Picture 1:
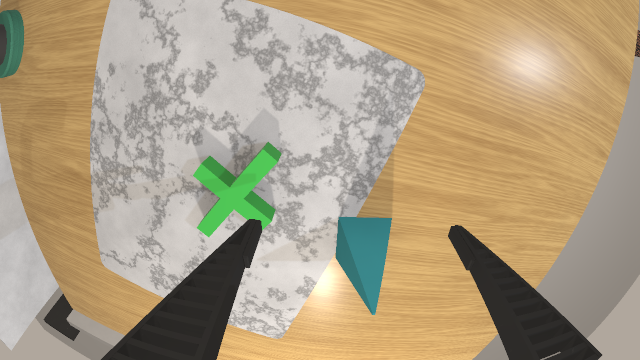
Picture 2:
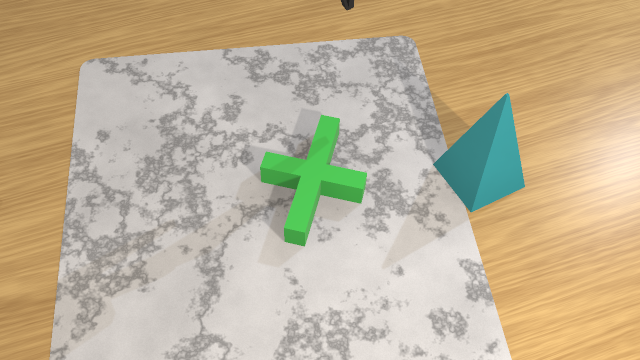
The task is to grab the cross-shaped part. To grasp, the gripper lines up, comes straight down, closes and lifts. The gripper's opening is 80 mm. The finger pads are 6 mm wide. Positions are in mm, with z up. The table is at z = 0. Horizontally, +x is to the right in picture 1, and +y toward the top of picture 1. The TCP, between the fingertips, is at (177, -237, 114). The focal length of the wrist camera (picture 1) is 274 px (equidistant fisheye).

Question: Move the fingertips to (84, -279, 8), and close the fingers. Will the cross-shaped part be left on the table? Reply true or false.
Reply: false
